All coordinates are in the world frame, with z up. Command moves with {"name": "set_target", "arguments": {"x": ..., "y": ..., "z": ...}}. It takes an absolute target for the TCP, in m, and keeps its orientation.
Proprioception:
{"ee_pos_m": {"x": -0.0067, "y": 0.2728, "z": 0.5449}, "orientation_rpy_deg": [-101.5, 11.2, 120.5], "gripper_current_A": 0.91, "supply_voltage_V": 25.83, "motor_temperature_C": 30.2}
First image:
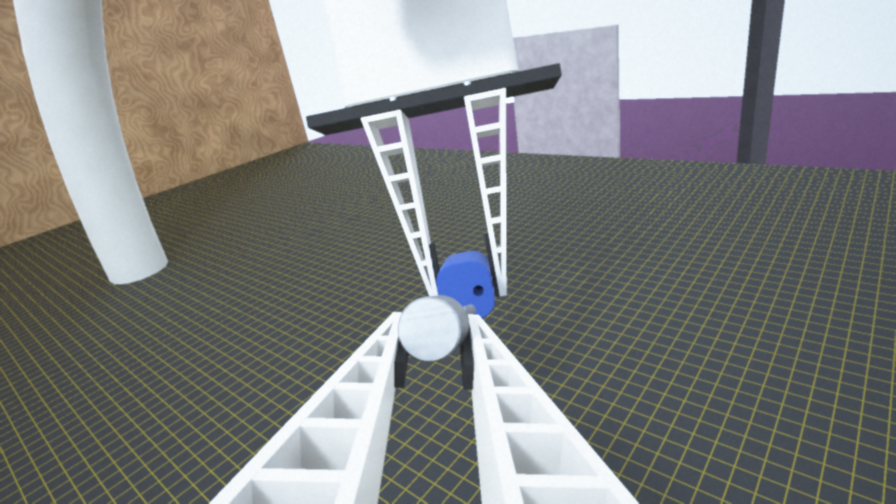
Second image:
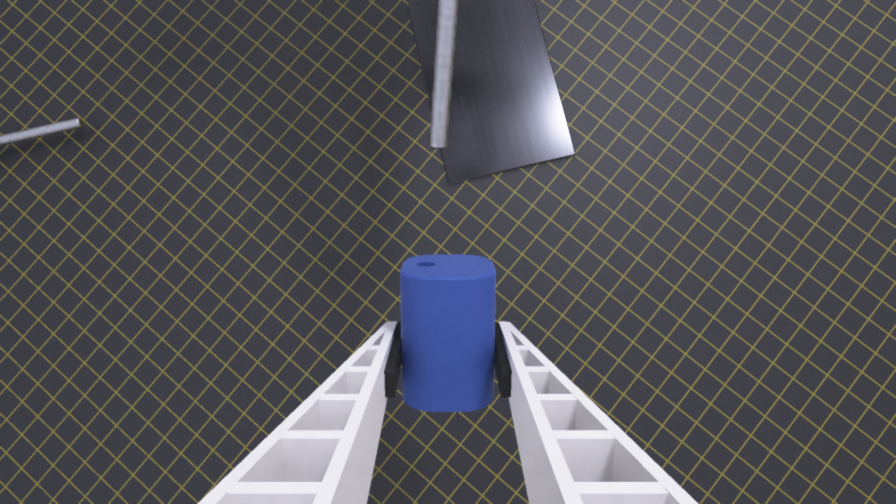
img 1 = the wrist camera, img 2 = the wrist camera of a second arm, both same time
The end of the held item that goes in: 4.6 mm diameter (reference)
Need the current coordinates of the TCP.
{"x": -0.0067, "y": 0.2728, "z": 0.5449}
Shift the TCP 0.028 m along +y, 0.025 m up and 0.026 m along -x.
{"name": "set_target", "arguments": {"x": -0.0327, "y": 0.3008, "z": 0.5699}}
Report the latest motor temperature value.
30.2 C
